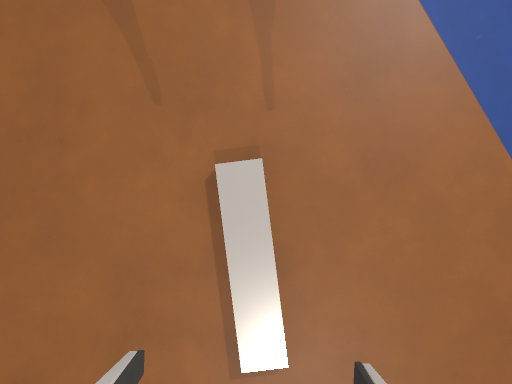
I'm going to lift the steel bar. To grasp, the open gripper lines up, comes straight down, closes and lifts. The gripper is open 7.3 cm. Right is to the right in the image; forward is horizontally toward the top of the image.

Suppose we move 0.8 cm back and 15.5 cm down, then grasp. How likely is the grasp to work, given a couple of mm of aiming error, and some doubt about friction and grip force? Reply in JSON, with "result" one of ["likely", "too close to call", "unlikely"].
{"result": "too close to call"}

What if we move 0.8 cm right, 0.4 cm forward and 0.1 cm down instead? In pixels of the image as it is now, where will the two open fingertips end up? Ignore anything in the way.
(166, 349) and (374, 360)

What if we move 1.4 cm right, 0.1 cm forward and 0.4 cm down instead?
(185, 355) and (389, 366)
